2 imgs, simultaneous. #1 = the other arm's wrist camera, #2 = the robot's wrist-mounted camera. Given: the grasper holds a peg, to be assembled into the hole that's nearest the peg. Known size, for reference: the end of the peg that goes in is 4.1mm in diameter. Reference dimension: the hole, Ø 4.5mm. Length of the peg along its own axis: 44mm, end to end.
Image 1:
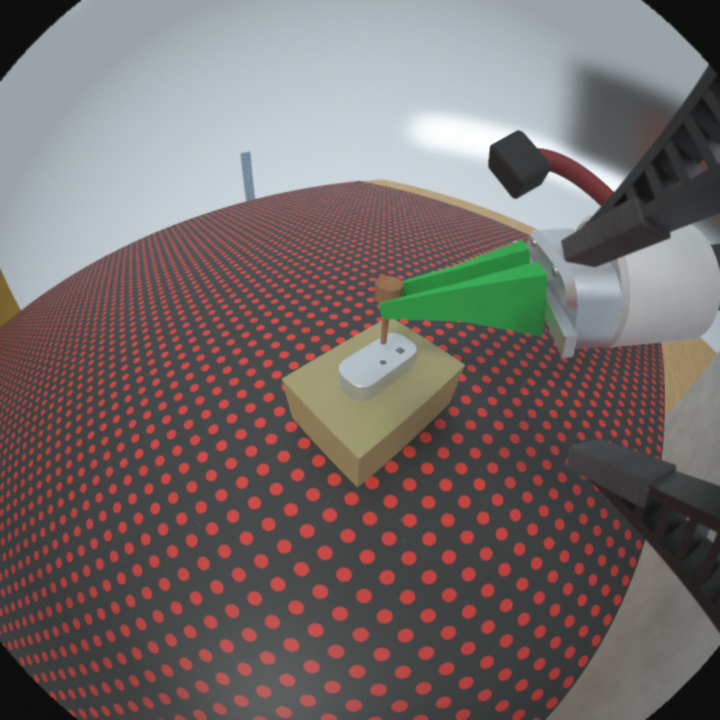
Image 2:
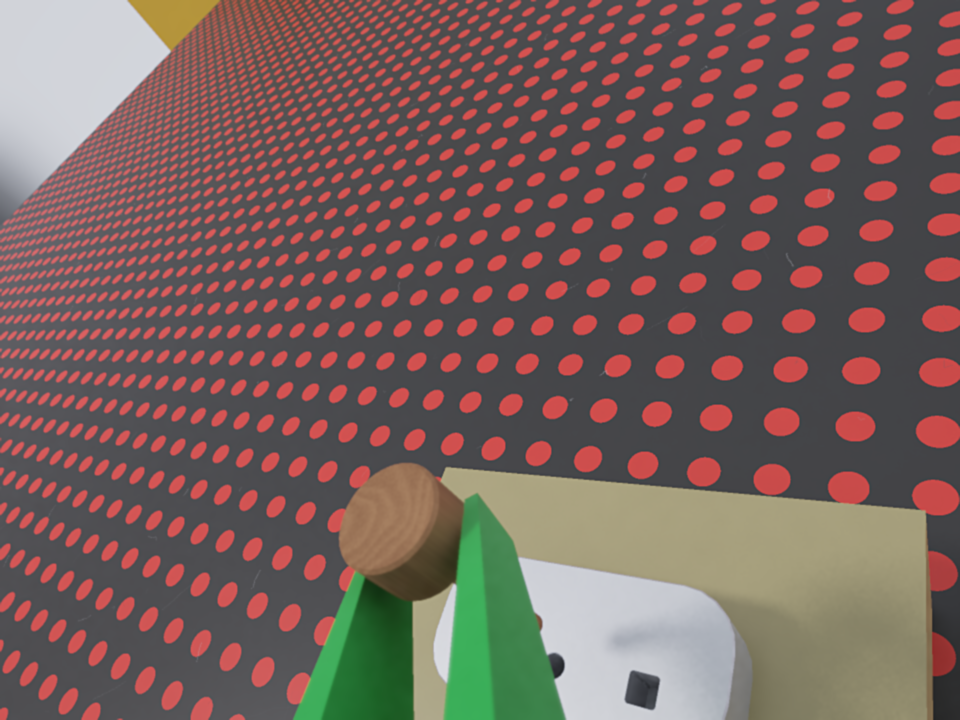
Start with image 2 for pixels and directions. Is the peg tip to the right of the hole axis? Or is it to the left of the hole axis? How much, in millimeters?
Right, 2.5 mm
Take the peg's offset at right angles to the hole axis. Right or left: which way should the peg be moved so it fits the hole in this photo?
left
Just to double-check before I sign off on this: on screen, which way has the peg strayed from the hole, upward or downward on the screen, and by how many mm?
Upward, 2.2 mm
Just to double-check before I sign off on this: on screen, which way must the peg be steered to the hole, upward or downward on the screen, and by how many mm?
Downward, 2.2 mm
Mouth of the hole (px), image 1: (383, 362)
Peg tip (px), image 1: (383, 343)
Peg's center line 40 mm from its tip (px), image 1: (388, 289)
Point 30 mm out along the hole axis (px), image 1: (387, 326)
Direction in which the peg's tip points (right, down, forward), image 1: [-0.02, 0.69, 0.72]
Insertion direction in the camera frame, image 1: [-0.03, 0.70, 0.71]
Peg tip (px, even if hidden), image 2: (533, 626)
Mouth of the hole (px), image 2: (553, 665)
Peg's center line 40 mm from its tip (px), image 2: (404, 528)
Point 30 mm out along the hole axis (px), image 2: (476, 608)
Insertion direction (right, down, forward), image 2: [0.47, 0.59, 0.66]
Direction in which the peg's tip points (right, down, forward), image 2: [0.48, 0.58, 0.66]
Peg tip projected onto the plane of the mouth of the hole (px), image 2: (564, 651)
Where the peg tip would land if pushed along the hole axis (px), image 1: (381, 358)
